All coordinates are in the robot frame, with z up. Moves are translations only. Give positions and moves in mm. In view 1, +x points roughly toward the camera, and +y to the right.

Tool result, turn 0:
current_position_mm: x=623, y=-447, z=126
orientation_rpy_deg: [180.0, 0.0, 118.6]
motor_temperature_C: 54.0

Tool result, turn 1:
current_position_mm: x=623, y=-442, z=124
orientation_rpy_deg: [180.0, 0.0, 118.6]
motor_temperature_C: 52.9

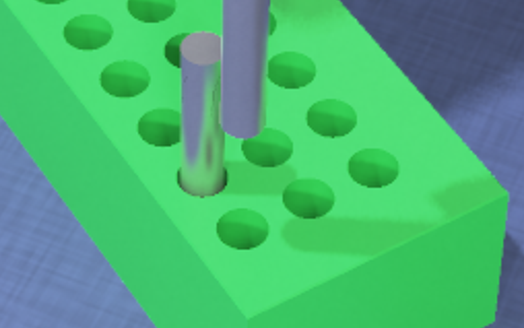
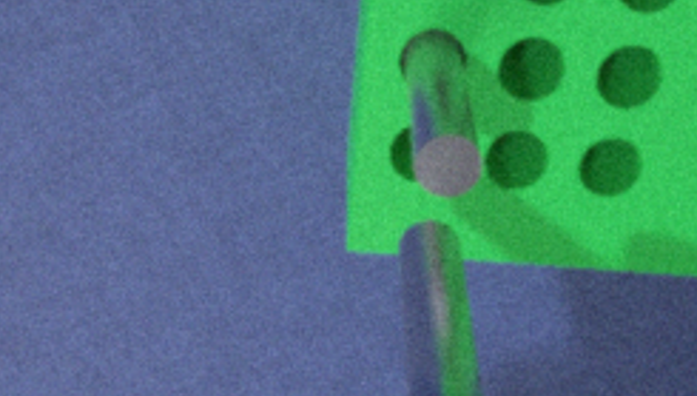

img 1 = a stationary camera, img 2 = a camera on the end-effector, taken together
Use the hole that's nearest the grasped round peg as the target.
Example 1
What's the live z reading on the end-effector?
124
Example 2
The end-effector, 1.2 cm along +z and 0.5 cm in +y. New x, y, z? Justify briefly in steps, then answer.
Now at x=623, y=-442, z=124
Move by x=0, y=5, z=12
x: 623 + 0 = 623
y: -442 + 5 = -437
z: 124 + 12 = 136
Answer: x=623, y=-437, z=136
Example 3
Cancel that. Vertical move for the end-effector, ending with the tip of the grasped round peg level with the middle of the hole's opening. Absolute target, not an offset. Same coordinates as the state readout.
x=623, y=-442, z=93
